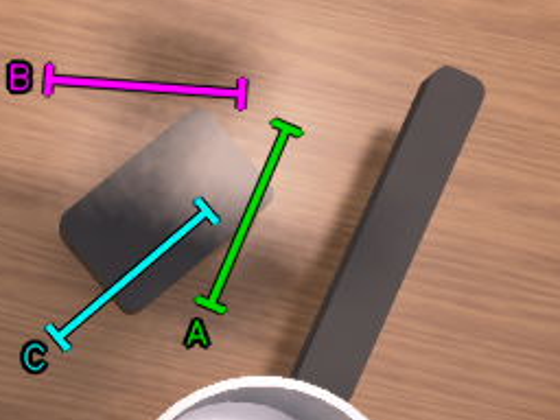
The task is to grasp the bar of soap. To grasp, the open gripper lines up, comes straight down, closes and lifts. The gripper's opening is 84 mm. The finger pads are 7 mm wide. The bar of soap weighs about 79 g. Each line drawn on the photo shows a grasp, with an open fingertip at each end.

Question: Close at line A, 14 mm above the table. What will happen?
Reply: It slips out as the fingers close.
